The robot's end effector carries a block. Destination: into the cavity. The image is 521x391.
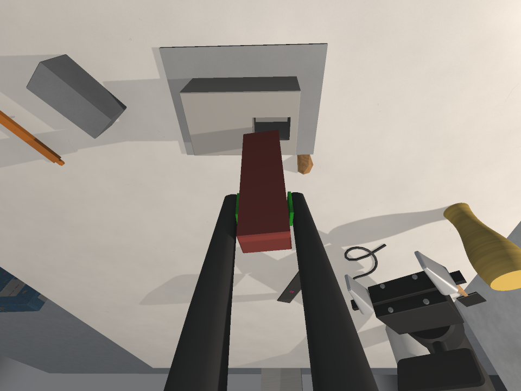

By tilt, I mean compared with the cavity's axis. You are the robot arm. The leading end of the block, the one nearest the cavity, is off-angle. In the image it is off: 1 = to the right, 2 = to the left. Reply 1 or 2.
2
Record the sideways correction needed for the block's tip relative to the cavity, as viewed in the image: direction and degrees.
Right, 3°
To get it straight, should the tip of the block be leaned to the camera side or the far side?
Lean it 6° to the far side.
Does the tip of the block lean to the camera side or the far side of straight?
It leans to the camera side, by 6°.
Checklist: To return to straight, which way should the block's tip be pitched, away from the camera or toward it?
The tip should be pitched 6° away from the camera.
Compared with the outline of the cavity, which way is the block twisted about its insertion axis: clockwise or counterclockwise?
It's twisted counterclockwise.
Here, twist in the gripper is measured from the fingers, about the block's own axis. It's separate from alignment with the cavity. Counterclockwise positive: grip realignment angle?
-6°
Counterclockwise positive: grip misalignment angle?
+6°
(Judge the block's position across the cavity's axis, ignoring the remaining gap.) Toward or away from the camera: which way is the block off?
Away from the camera
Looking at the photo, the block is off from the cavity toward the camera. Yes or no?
No
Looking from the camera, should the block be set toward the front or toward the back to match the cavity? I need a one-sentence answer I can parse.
It should be set toward the front.
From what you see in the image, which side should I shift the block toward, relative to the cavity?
The right
